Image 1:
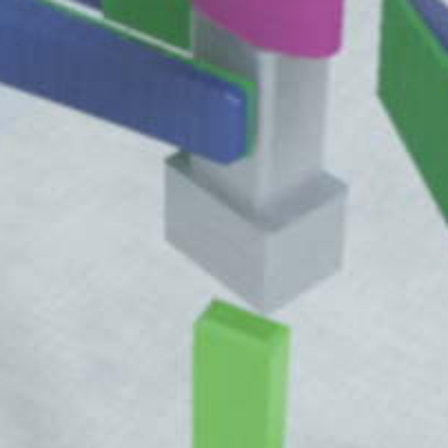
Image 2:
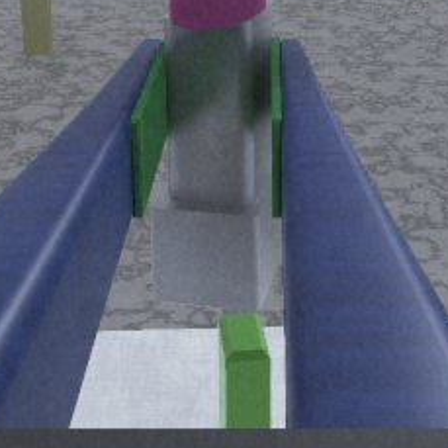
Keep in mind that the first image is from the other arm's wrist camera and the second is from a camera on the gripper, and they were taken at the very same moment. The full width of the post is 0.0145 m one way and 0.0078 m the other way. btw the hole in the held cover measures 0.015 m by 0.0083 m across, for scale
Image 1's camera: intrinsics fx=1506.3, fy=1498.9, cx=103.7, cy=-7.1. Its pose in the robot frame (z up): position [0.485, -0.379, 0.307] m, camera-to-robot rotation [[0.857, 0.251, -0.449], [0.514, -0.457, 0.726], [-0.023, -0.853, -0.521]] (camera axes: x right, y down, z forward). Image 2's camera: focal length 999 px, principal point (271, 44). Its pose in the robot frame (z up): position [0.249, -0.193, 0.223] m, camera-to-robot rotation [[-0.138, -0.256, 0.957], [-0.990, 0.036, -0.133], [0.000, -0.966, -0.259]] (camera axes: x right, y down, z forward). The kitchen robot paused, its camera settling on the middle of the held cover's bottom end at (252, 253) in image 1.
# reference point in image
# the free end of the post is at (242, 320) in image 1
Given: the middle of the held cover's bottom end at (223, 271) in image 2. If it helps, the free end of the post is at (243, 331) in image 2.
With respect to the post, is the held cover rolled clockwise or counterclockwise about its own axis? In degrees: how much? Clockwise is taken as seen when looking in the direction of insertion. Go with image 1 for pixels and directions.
20° clockwise
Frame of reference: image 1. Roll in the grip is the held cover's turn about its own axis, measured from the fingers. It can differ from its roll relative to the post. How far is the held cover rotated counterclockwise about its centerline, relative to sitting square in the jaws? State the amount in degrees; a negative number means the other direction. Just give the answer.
-12
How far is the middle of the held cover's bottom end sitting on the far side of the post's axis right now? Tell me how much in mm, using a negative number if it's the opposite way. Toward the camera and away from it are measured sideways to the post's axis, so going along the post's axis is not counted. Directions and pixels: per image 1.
3
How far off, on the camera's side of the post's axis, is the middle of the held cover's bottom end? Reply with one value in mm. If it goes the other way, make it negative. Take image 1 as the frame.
-3
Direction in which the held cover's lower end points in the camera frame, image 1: [0.02, 0.85, 0.52]
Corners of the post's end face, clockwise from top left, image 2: (225, 315), (253, 313), (262, 348), (231, 351)
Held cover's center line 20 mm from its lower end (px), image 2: (222, 163)
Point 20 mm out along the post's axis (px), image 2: (242, 227)
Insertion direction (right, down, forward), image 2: [0.00, 0.97, 0.26]
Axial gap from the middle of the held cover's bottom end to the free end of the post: 12 mm
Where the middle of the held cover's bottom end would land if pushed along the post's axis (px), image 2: (224, 333)
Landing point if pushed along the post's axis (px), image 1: (250, 307)
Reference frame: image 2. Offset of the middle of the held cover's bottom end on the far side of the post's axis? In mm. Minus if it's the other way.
0
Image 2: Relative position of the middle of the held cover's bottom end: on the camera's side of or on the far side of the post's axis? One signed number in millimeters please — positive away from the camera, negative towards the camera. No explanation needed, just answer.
0
